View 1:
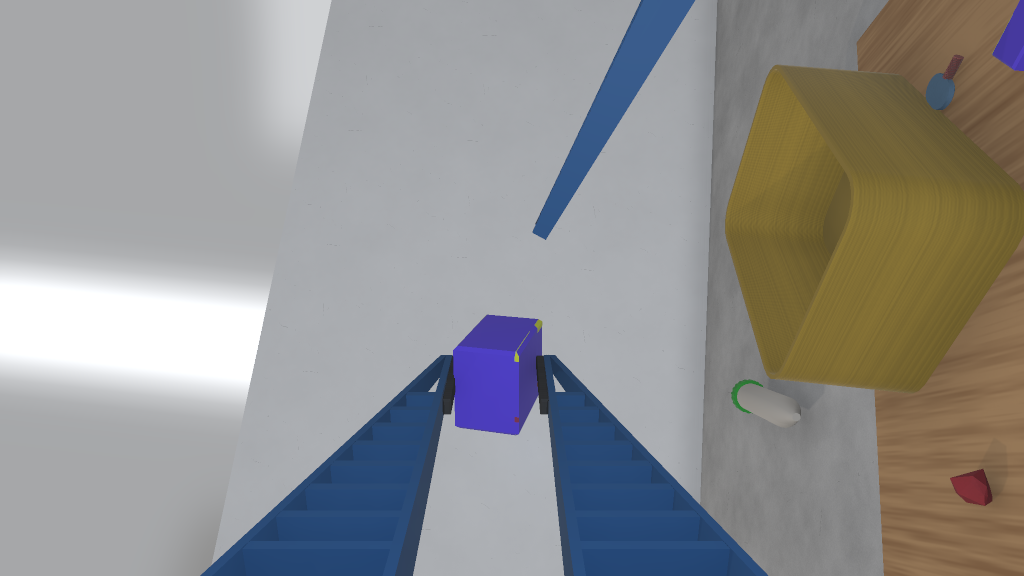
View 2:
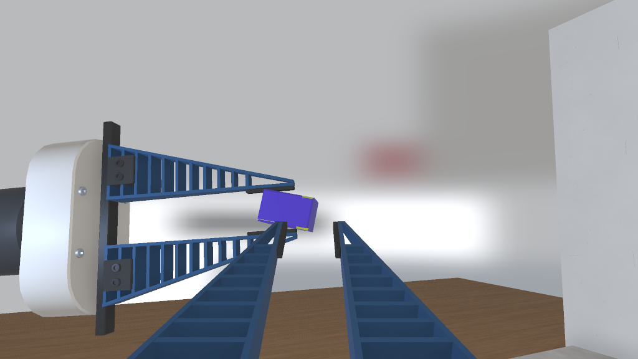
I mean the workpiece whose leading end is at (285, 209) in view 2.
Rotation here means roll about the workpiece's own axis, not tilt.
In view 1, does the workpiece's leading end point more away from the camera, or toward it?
toward

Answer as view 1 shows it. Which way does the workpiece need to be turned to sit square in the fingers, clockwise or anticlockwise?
anticlockwise

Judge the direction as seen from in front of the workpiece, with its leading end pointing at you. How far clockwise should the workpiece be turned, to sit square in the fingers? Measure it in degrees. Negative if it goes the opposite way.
-15
